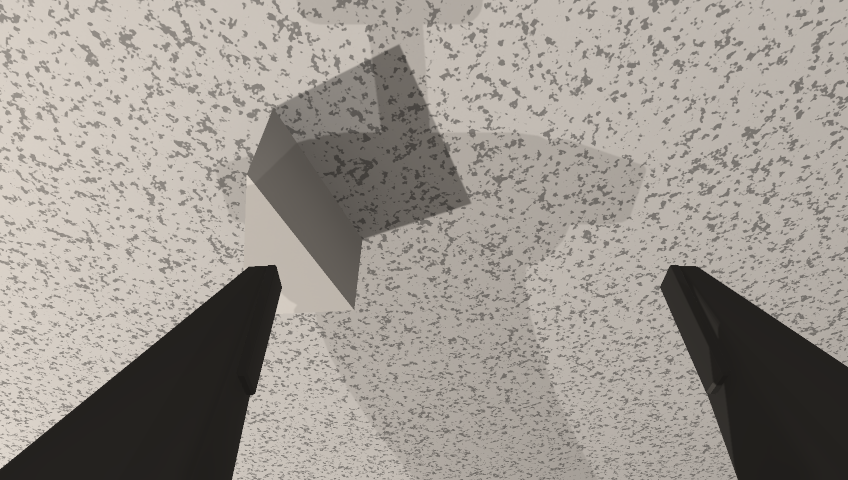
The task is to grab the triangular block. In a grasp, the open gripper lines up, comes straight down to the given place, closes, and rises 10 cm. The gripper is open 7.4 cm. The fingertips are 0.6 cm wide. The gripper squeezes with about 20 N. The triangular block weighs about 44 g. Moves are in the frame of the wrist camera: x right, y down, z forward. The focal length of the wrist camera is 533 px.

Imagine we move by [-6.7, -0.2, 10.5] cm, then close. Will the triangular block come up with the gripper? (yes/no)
yes
